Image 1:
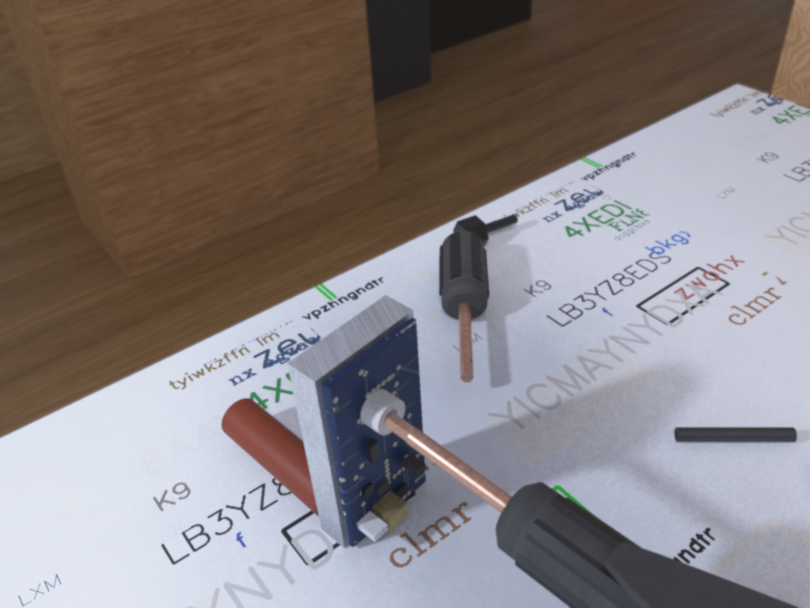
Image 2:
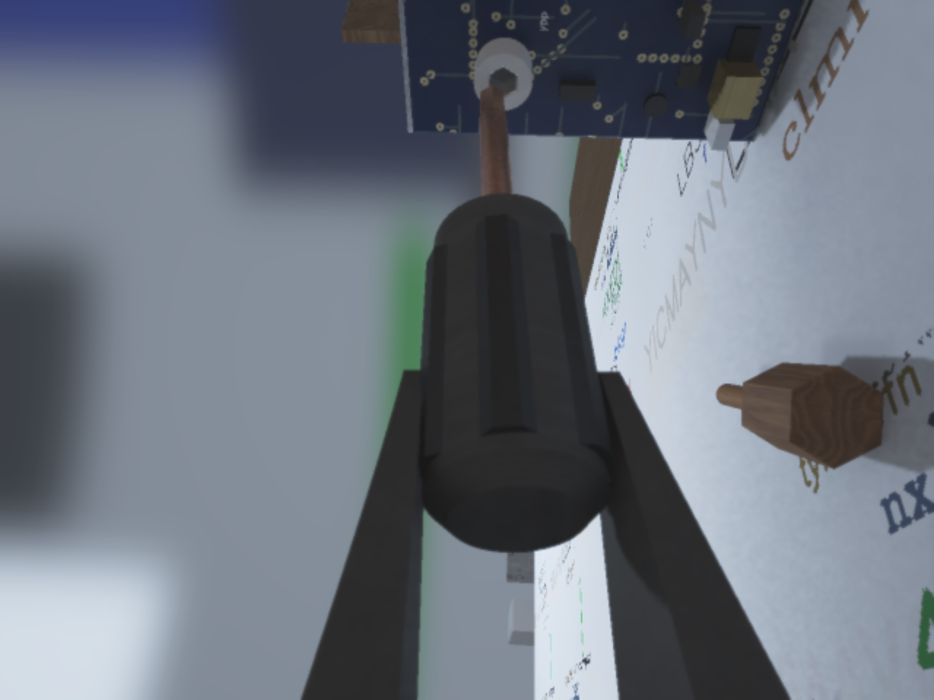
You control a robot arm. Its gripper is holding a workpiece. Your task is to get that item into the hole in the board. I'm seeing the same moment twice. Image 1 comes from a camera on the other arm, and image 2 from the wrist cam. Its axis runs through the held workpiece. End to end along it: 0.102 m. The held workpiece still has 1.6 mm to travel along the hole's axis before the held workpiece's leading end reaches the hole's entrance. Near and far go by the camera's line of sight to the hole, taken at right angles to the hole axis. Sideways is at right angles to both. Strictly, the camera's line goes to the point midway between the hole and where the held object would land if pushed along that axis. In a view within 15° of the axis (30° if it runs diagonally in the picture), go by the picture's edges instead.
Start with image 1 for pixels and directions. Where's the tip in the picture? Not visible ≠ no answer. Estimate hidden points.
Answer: (389, 419)
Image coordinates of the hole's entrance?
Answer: (391, 417)
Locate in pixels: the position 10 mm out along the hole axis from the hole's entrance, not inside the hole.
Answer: (414, 432)
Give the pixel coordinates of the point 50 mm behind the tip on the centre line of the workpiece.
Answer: (515, 510)
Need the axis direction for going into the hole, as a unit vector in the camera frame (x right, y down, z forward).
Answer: [-0.73, -0.40, 0.56]
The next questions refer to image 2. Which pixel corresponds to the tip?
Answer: (491, 97)
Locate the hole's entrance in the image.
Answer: (502, 83)
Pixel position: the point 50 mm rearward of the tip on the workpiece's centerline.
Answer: (500, 240)
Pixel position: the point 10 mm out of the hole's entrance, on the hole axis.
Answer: (502, 105)
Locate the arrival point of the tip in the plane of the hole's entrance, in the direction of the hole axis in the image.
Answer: (491, 93)
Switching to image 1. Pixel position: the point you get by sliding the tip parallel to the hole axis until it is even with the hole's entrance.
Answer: (386, 417)
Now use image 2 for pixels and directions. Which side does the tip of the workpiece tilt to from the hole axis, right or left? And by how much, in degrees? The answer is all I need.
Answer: Left, 4 degrees
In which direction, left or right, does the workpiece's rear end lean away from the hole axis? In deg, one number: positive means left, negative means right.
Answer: -4
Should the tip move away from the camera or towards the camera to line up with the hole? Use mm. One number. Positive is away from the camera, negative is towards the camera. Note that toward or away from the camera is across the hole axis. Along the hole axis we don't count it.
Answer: -2.5
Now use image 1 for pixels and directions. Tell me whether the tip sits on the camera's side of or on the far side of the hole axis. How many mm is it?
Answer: Camera's side, 3.3 mm
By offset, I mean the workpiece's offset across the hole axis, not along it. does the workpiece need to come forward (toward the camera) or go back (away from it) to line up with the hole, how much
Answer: back, 3.3 mm
